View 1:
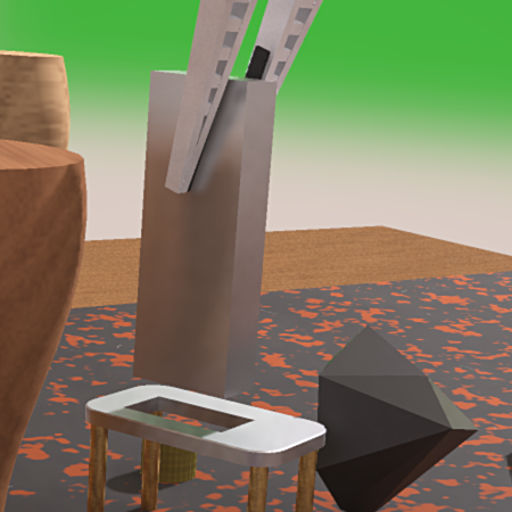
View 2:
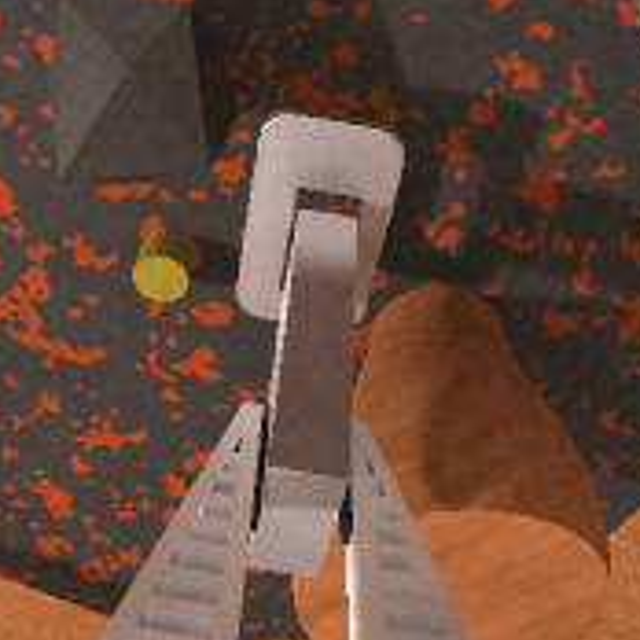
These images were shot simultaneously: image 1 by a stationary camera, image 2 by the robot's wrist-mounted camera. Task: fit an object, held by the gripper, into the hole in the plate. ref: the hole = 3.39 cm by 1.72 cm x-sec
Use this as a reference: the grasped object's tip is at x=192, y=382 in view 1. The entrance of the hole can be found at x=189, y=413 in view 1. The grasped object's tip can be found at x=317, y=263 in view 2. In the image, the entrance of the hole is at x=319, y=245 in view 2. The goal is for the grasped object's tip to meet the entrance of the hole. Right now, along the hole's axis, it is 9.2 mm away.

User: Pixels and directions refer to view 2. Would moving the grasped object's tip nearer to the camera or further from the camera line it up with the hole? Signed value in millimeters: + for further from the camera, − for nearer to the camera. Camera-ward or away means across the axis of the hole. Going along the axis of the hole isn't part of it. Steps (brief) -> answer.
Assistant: View 2: tip at x=317, y=263, hole at x=319, y=245
View 1: tip at x=192, y=382, hole at x=189, y=413
Let g be the gap along the axis, d the offset away from view 2's camera, and s the offset to the right in view 2
s ≈ 0.0 mm
In view 2 it looks 4.7 mm out along the axis: 0.56 g + 0.83 d = 4.7
In view 1 it looks 8.8 mm out along the axis: 0.96 g + 0.13 d - 0.24 s = 8.8
Solving: g = 9.2 mm, d = -0.6 mm
So: 0.6

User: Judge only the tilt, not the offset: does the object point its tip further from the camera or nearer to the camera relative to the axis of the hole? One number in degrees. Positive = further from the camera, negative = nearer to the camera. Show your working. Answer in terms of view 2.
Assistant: Tip at x=317, y=263
50 mm back along its center line: x=306, y=396
If it were straight, that would be at x=306, y=397
The difference has a component of 0.7 px nearer to the camera
At about 3.32 px/mm, that's 0.7 / 3.32 = 0.2 mm
Its rear end leans asin(0.2 / 50) = 0° that way
So: 0
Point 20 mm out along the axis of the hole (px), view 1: x=193, y=345
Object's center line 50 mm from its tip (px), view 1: x=204, y=207
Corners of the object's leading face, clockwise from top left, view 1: x=132, y=376, x=163, y=367, x=253, y=389, x=224, y=398
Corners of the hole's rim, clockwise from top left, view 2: x=297, y=186, x=363, y=198, x=339, y=299, x=278, y=289
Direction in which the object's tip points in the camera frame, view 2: [0.10, -0.64, 0.76]
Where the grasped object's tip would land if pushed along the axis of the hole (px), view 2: x=319, y=244
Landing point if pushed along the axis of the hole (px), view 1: x=190, y=414
